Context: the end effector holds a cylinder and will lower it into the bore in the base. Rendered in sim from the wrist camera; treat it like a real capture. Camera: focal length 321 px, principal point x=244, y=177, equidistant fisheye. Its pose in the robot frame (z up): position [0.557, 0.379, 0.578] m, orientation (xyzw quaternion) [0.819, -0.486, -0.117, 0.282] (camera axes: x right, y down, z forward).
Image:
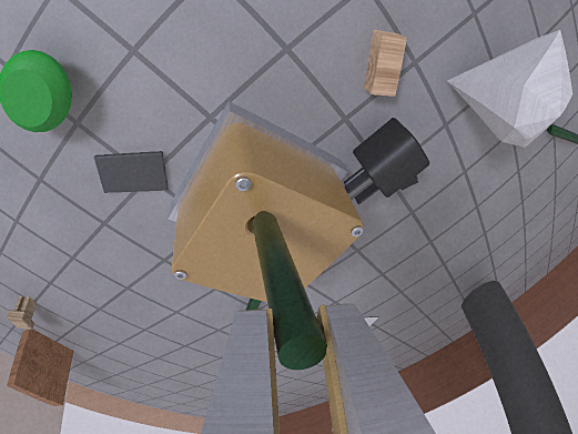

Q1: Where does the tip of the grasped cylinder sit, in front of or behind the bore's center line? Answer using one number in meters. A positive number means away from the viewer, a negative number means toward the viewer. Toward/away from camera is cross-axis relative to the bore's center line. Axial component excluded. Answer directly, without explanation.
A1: -0.007
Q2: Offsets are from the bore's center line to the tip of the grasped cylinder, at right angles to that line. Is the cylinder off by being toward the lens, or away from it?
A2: Toward the lens, 7 mm.
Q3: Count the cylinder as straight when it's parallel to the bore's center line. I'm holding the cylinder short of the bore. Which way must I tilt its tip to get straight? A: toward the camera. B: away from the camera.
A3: A
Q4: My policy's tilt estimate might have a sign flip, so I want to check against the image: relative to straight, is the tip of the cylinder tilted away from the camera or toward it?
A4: The tip is tilted away from the camera.
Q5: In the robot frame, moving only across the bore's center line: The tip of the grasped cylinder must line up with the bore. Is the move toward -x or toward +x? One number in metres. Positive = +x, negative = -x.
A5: -0.006
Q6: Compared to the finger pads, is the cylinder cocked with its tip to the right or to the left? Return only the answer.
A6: left
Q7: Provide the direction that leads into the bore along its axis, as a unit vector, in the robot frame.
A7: [0.00, 0.00, -1.00]
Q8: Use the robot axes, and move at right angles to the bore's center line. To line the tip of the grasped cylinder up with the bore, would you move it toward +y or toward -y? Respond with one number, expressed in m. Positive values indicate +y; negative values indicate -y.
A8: -0.004
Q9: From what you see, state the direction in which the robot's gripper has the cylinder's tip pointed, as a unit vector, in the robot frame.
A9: [-0.32, -0.22, -0.92]
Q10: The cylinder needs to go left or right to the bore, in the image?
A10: Left
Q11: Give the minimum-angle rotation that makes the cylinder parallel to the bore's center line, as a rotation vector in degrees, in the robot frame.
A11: [13, -19, 0]
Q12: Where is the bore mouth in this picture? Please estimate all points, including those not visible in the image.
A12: x=261, y=226
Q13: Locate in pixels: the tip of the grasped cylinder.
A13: x=263, y=218
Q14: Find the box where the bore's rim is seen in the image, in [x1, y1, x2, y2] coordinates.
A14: [247, 215, 275, 236]
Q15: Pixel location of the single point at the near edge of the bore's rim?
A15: x=259, y=216
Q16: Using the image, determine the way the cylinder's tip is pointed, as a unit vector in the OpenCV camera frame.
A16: [-0.05, -0.22, 0.98]
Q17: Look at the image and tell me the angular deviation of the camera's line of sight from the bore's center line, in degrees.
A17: 45°
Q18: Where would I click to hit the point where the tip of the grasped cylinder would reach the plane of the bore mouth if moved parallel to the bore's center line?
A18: x=262, y=214
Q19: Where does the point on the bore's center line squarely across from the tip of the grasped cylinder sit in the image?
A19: x=262, y=230
